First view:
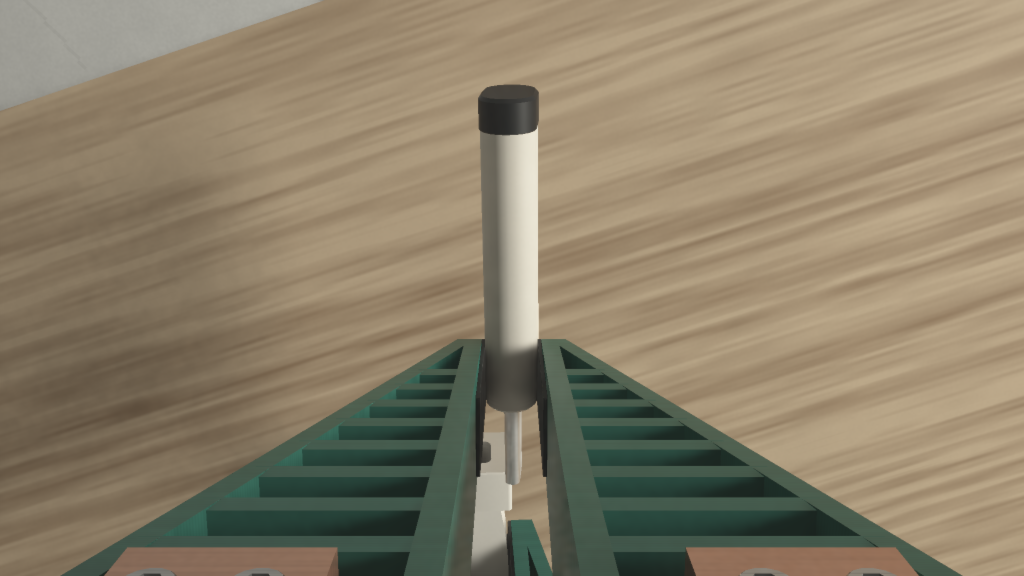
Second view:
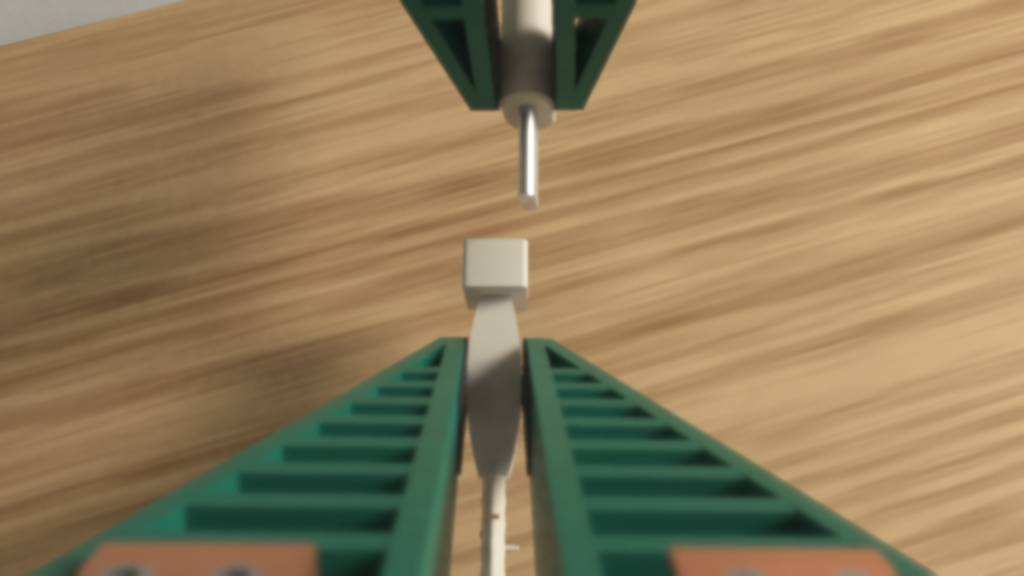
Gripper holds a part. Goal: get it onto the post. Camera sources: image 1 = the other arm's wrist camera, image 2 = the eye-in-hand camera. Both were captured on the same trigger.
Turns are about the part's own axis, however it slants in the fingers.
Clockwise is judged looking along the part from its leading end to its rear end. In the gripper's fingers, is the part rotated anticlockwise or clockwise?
clockwise
